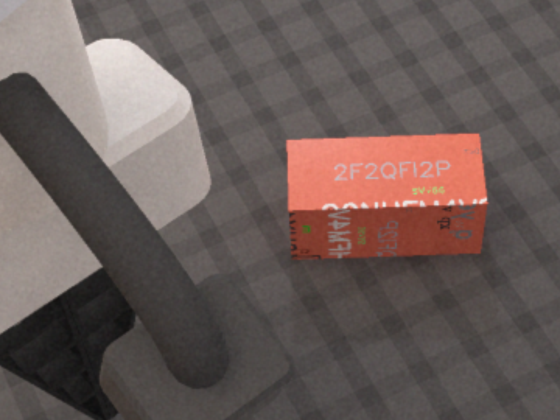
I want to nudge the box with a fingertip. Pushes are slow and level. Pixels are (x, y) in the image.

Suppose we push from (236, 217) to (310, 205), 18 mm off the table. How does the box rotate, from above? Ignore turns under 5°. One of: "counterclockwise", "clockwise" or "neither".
neither
